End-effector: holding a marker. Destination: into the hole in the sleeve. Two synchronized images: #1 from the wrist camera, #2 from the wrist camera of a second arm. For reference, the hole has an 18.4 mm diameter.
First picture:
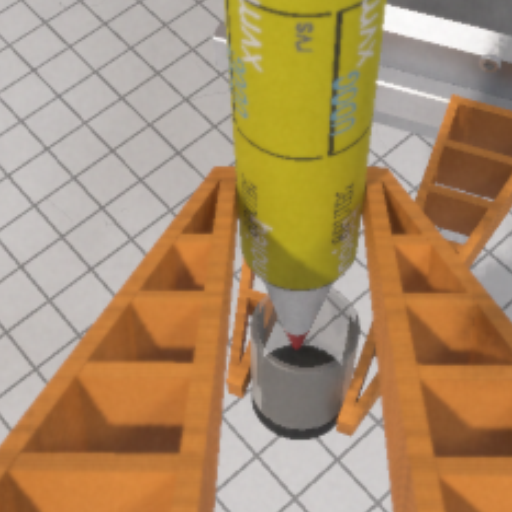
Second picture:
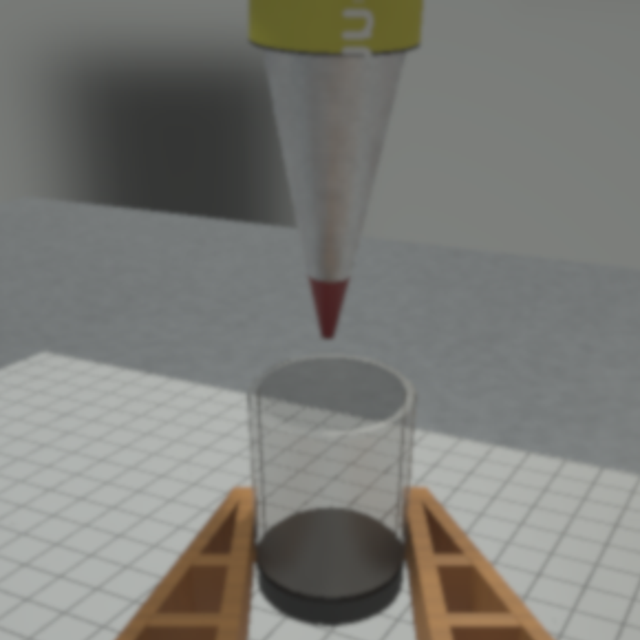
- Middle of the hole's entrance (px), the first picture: [305, 325]
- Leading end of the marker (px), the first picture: [296, 344]
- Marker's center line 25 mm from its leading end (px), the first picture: [298, 270]
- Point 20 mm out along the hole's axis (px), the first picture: [311, 265]
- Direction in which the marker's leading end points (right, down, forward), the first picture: [0.01, 0.58, 0.82]
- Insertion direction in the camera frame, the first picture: [-0.02, 0.60, 0.80]
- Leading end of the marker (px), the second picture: [327, 336]
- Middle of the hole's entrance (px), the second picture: [331, 391]
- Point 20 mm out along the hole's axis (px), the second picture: [333, 231]
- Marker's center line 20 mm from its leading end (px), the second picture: [331, 172]
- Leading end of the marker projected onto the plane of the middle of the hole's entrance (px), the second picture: [327, 365]
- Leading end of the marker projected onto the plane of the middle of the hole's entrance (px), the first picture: [295, 355]

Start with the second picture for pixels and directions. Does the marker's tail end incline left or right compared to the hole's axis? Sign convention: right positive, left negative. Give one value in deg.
1

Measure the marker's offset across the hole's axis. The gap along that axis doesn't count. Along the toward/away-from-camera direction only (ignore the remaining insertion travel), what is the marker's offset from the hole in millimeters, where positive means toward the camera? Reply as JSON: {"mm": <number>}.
{"mm": -7}

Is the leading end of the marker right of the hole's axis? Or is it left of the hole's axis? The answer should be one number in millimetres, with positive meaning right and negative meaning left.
-1

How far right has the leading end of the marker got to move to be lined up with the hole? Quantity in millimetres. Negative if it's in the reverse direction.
1

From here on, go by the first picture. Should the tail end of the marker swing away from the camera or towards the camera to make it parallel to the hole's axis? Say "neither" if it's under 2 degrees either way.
neither

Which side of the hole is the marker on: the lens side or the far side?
the lens side

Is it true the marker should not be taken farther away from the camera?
No
